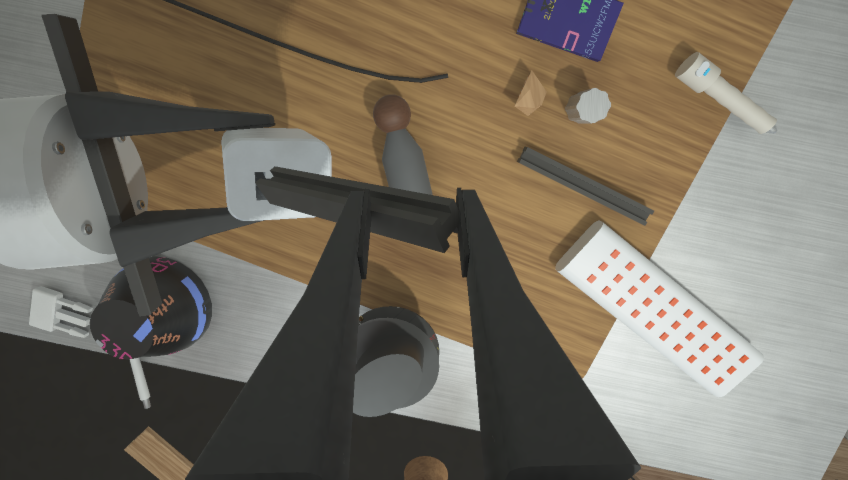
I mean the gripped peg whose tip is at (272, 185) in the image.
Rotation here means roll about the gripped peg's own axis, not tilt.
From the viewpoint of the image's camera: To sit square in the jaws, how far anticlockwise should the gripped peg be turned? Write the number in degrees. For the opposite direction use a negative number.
-29
